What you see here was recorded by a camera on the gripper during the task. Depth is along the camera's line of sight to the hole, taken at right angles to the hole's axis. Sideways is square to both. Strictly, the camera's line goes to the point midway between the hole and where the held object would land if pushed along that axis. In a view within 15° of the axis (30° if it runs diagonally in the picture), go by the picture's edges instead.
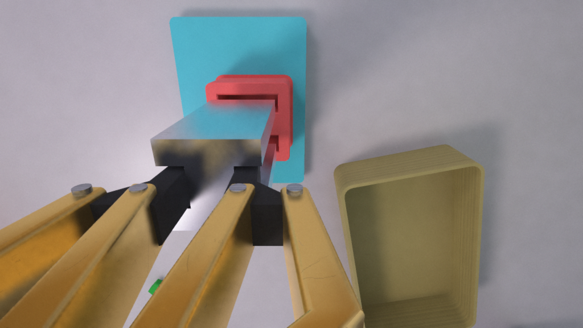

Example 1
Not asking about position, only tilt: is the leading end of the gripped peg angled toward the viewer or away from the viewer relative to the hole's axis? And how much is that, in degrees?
0°
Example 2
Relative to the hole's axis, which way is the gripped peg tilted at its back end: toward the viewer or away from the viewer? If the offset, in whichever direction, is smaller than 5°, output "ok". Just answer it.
ok
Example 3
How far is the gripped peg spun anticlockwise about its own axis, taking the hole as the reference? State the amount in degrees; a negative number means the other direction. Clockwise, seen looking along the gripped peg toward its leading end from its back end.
0
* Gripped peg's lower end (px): (245, 130)
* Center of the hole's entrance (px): (249, 124)
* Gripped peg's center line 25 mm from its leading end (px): (237, 144)
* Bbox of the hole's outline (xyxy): [218, 94, 278, 151]
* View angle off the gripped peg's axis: 19°
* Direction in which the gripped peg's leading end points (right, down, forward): [0.00, -0.38, 0.92]
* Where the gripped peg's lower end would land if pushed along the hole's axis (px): (249, 123)
